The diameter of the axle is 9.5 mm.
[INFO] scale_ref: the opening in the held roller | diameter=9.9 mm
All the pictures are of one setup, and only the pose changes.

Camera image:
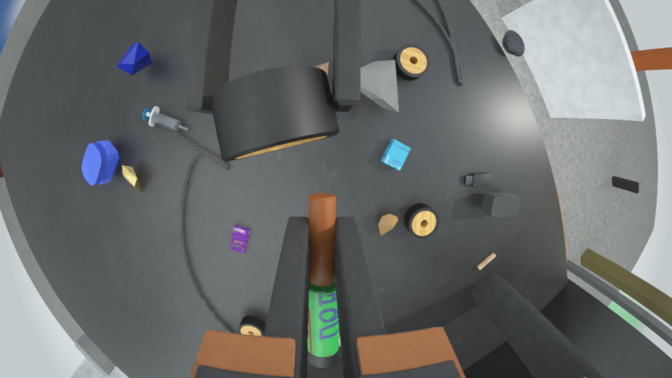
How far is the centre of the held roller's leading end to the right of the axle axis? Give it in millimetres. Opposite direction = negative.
-14.1
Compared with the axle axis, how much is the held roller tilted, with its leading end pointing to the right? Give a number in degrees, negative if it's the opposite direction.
13

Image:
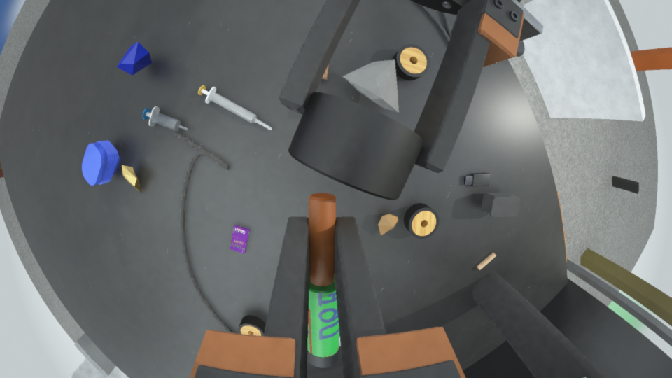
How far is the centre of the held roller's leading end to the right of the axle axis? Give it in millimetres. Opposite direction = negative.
7.2
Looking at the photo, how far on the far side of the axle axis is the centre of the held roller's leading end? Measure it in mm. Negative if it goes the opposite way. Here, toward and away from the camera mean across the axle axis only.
0.3
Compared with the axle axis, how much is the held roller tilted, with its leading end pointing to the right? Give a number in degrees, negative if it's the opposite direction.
-22

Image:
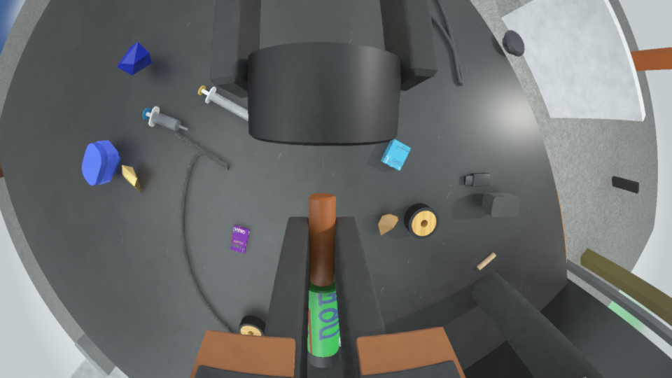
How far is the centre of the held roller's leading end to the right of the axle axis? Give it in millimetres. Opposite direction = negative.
-0.1
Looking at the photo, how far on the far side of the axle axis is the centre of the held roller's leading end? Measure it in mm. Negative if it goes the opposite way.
-13.8
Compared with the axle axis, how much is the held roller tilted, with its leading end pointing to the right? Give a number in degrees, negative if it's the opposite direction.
0

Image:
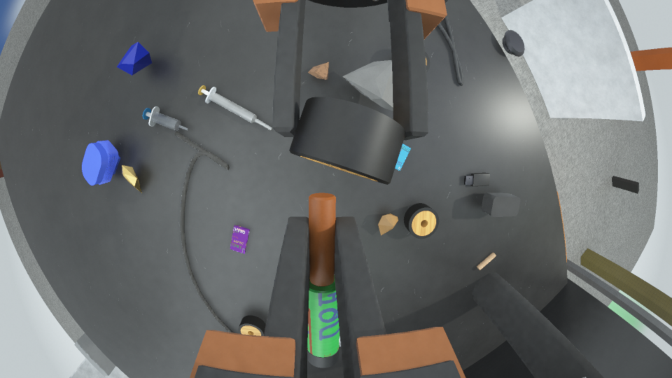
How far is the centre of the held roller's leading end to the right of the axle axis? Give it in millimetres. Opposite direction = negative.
6.0
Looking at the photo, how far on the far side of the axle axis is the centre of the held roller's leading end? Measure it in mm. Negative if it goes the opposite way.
11.6
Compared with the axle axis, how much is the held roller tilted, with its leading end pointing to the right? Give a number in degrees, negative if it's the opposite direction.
-17
